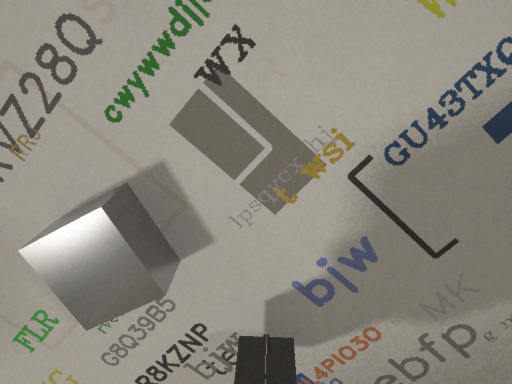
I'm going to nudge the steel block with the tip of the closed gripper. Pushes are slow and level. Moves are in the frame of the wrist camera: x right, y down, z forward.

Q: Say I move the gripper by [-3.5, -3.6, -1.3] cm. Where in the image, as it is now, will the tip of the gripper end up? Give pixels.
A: [156, 261]

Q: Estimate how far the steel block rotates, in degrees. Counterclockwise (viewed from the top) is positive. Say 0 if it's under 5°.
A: 29
